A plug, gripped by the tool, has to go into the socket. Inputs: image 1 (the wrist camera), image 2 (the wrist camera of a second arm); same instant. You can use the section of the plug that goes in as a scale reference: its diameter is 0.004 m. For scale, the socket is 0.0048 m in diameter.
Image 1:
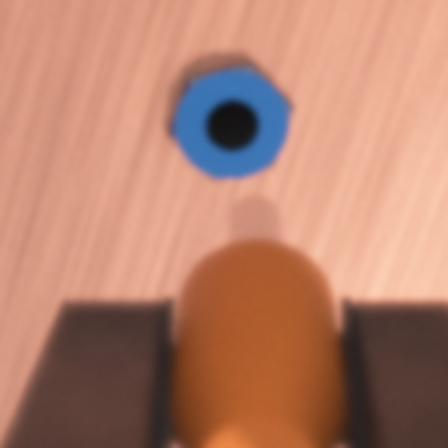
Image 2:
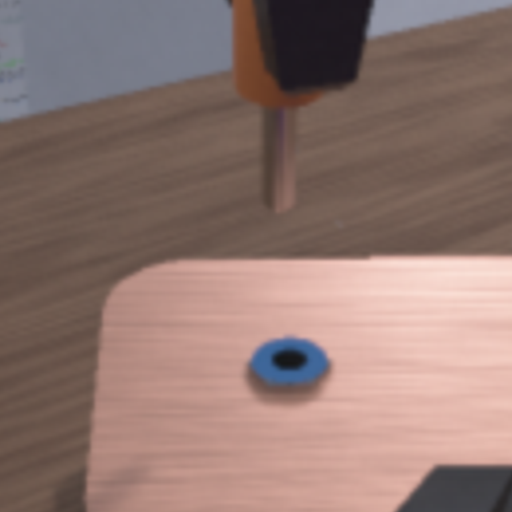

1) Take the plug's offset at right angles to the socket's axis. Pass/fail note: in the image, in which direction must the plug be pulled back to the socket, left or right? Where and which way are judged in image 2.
Right

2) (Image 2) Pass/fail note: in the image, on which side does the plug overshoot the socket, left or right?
Left

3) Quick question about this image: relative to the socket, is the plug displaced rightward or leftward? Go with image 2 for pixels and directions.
It's displaced leftward.

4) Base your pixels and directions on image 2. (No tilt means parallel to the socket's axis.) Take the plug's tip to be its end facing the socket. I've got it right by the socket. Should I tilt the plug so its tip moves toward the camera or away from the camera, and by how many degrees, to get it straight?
Tip toward the camera, 3.9°

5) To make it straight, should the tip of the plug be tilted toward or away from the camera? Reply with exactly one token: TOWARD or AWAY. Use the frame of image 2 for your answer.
TOWARD

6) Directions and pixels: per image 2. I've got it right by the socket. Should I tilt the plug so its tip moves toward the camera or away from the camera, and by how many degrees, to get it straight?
Tip toward the camera, 3.9°
